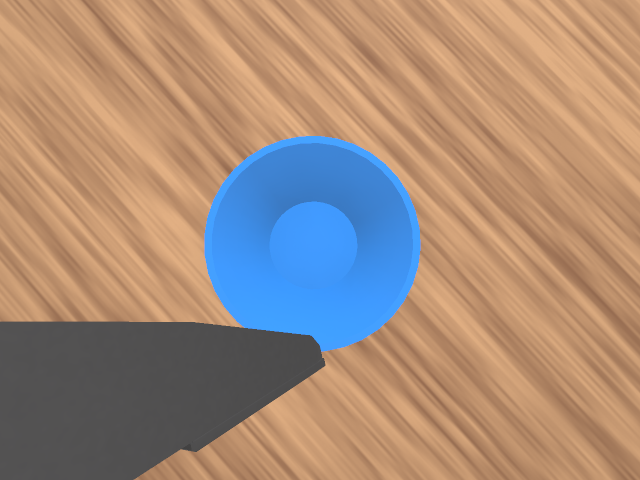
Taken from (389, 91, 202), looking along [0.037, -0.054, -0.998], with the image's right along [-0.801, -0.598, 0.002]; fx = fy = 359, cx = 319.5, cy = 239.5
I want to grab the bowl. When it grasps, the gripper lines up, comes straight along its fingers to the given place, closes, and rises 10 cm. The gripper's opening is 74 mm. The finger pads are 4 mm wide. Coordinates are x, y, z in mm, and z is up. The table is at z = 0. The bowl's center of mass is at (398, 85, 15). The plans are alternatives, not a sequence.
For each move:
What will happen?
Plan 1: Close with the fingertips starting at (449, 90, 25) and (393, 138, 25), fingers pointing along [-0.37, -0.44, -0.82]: It slips out as the fingers close.
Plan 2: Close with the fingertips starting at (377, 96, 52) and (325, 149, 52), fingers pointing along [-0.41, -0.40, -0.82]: The fingers miss it, and close on air.
